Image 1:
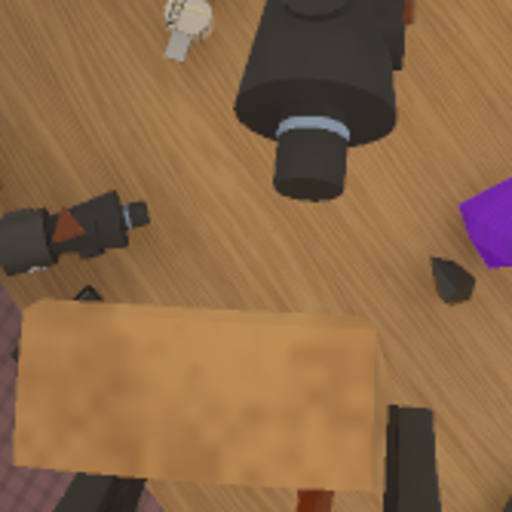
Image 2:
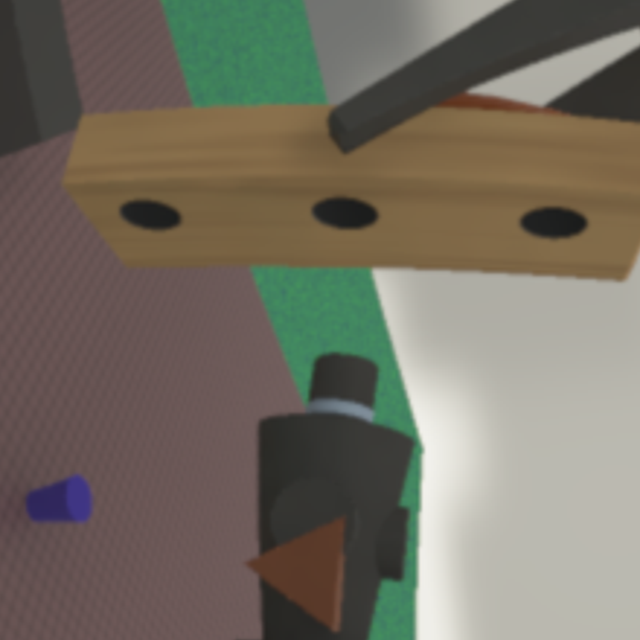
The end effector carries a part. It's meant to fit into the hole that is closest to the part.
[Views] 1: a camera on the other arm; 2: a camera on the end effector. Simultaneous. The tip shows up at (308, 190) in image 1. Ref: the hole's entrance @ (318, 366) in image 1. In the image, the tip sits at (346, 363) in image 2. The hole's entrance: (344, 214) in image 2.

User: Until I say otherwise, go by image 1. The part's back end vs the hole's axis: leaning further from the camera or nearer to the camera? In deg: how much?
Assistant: Further, 3°

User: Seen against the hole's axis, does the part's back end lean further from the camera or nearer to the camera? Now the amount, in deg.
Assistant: Further, 3°

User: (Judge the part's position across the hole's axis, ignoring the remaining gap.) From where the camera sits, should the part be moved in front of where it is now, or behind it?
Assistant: behind

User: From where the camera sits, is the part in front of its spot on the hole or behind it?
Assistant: in front

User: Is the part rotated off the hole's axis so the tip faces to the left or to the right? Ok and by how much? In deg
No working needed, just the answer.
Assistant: 0°

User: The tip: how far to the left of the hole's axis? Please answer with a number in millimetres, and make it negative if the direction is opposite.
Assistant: +3

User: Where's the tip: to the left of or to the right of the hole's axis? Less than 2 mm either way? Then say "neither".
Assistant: Left
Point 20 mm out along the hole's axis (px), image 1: (325, 238)
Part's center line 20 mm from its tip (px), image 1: (319, 74)
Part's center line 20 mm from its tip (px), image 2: (330, 480)
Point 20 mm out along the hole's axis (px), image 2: (331, 318)
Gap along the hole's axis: 27 mm
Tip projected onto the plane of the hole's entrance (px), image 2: (362, 222)
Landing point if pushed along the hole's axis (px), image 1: (297, 364)

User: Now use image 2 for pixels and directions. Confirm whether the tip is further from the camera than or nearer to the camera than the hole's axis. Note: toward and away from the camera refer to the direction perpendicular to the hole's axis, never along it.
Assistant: Further
